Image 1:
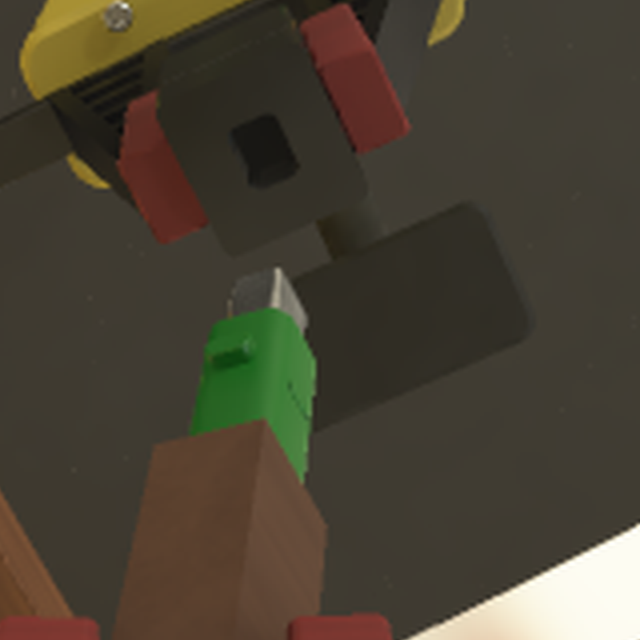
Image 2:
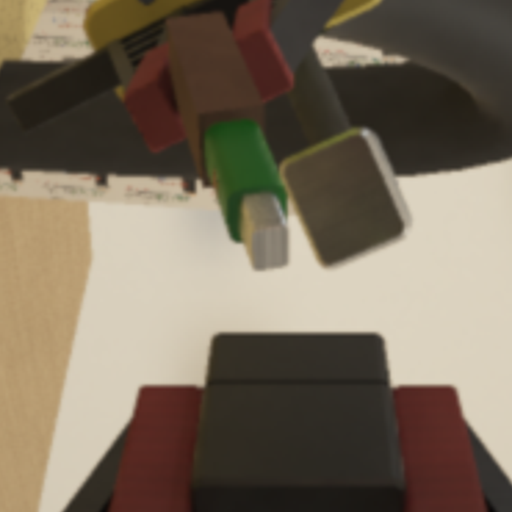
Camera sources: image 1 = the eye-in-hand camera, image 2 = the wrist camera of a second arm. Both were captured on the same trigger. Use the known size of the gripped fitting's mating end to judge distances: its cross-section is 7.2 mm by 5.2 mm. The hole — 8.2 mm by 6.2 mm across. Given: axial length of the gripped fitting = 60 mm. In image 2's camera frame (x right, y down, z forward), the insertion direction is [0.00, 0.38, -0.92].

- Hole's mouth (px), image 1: [263, 152]
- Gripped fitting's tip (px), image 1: [270, 299]
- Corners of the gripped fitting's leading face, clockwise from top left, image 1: [231, 278], [280, 264], [309, 319], [261, 332]
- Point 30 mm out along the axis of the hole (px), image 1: [279, 241]
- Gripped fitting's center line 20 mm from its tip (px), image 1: [249, 441]
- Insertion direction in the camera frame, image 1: [-0.02, -0.39, 0.92]
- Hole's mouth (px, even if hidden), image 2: [297, 410]
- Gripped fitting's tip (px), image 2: [270, 249]
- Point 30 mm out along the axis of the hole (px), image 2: [297, 279]
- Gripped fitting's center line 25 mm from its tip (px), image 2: [233, 149]
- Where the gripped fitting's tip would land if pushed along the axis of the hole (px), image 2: [264, 364]
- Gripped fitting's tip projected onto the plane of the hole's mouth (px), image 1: [258, 210]

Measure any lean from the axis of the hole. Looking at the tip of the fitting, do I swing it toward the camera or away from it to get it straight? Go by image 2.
Toward

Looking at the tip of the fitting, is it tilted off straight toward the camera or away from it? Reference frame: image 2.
Away

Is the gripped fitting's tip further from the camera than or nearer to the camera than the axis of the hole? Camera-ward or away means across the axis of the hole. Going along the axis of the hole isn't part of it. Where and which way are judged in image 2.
Nearer

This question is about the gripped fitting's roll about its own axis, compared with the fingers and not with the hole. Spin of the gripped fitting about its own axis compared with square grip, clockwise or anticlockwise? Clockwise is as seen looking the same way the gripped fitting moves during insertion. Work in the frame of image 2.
Anticlockwise

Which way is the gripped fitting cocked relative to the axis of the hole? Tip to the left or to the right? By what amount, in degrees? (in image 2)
15° right

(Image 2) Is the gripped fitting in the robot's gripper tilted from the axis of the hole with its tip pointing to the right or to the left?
Right
